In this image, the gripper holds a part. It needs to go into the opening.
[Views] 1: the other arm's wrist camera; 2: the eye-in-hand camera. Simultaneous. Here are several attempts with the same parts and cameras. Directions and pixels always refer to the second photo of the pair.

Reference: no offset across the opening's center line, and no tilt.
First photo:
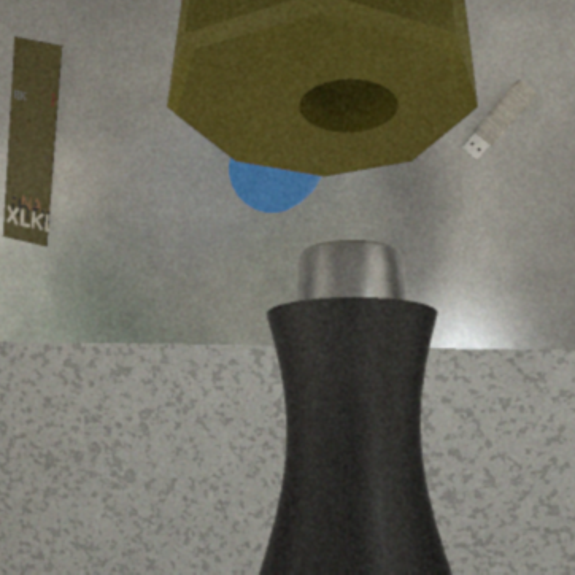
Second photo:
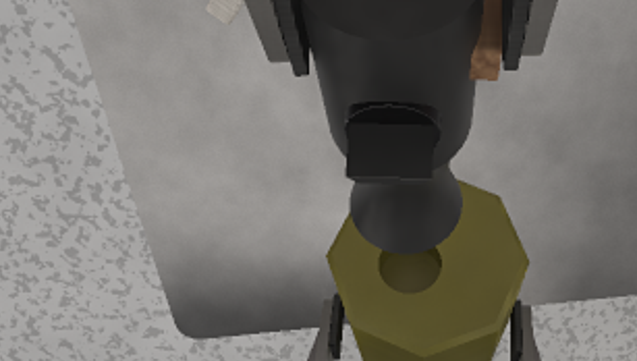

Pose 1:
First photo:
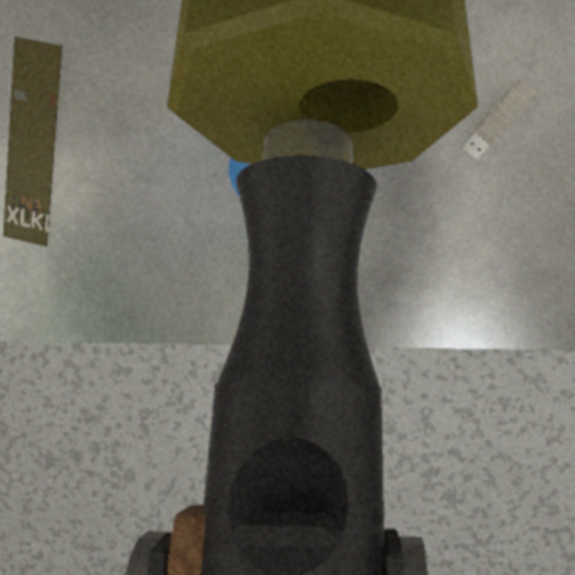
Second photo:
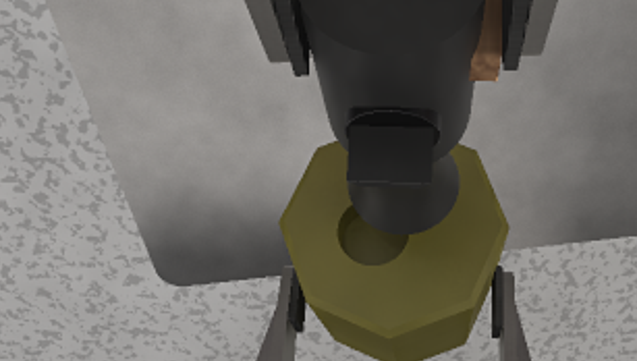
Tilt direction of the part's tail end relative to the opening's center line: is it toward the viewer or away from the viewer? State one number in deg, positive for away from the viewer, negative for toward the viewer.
0
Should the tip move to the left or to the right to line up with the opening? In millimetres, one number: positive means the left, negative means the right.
8.2
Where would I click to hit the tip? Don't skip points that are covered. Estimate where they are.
(404, 197)
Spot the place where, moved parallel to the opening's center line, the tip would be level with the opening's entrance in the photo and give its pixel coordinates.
(404, 201)
